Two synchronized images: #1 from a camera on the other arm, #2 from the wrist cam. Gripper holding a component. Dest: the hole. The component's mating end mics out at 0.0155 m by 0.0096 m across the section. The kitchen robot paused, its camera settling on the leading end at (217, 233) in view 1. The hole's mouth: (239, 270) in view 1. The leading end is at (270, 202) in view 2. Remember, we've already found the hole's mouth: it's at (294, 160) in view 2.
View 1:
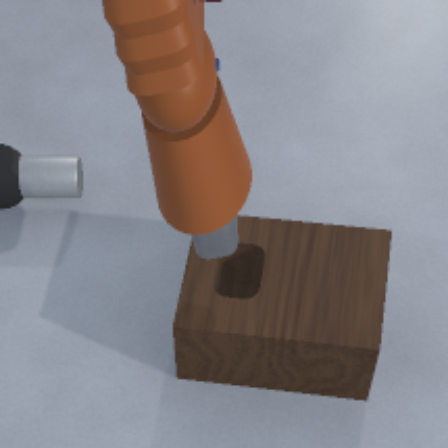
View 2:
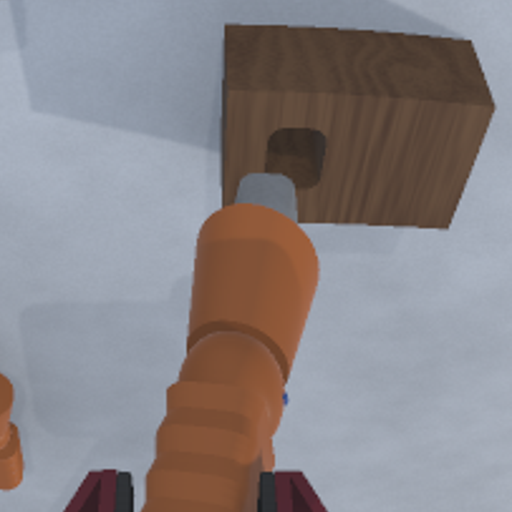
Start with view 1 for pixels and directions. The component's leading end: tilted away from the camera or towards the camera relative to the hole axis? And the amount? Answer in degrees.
towards, 2.0 degrees
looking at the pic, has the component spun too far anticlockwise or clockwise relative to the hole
anticlockwise
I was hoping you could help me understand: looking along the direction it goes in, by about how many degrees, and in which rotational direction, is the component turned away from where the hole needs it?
9.4° counterclockwise
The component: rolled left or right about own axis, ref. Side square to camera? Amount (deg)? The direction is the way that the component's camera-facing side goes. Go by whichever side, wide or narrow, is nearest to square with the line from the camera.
left, 10.6 degrees
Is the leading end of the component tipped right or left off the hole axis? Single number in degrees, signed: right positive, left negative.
11.4
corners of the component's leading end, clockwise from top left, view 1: (197, 213), (236, 206), (238, 254), (197, 261)
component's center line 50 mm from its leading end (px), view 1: (160, 21)
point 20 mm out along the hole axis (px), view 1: (241, 204)
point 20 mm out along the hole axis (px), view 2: (303, 242)
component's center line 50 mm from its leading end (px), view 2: (219, 454)
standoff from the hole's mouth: 11 mm
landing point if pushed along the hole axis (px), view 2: (266, 159)
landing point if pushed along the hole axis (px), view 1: (217, 267)
